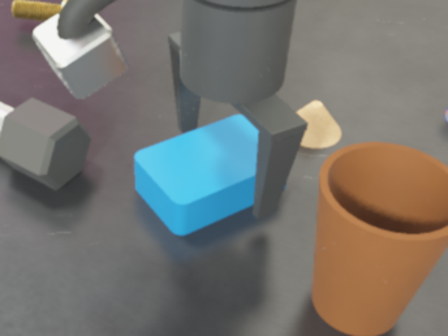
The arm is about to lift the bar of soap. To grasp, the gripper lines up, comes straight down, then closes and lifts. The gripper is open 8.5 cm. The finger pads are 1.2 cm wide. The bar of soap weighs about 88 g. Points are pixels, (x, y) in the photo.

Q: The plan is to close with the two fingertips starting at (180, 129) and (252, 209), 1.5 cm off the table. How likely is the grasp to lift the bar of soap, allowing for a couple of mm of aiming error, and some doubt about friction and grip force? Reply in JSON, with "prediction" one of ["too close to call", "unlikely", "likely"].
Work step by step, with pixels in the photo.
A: Way in: clear.
The fingers overlap it by 0.9 cm from their tips.
Width at the pads: 5.4 cm
Once gripped, the pads press on it head-on.
Weight: about 88 g
Center of mass: (211, 171), 0.1 cm horizontally from the middle of where it's gripped
The pads can hold that.
Answer: {"prediction": "likely"}
